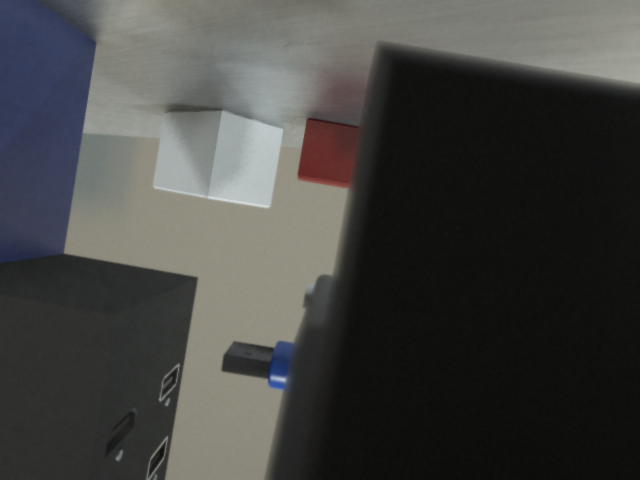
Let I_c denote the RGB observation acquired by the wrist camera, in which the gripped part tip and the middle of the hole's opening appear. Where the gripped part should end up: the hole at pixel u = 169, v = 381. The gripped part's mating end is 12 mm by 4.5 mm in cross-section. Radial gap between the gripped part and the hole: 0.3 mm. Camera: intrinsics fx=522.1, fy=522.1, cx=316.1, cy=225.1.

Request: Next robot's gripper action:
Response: Roll the gripped part 2° clockwise, as seen from its tail end. Move the gripped part 8.9 mm toward the bottom of the picture and 3.2 mm away from the viewer. Then slide it straight in.

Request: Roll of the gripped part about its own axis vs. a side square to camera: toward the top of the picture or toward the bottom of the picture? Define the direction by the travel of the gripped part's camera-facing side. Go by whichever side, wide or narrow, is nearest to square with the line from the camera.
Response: Down

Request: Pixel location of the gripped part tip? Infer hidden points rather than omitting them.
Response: (227,355)

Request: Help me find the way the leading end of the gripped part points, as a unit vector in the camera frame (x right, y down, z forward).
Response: [-0.99, -0.15, 0.04]

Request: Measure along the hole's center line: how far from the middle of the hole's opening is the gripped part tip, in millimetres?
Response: 13.8 mm

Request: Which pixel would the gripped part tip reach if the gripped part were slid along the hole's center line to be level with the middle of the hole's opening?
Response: (175,346)

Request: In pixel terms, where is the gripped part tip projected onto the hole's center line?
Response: (221,391)

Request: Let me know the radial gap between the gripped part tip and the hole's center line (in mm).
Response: 9.5 mm
